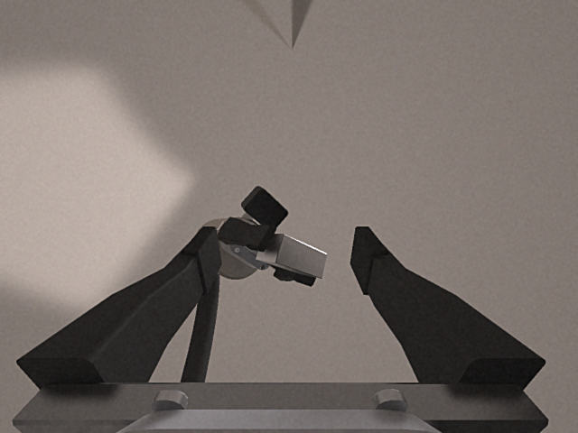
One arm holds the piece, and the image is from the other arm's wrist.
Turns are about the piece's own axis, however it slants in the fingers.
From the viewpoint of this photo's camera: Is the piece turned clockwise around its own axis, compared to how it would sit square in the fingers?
No

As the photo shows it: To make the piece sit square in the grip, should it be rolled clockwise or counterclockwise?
Clockwise

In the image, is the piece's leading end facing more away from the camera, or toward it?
Toward
